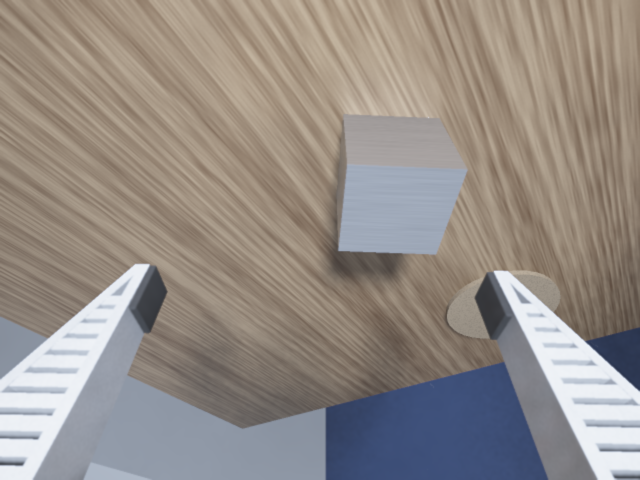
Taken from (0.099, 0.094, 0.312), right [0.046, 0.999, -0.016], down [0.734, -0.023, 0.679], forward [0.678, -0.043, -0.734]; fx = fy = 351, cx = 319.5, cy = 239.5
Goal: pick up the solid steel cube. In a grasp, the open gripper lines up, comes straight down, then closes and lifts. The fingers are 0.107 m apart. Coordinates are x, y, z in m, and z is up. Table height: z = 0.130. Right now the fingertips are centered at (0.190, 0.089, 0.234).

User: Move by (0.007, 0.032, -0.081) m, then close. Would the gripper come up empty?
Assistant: No.
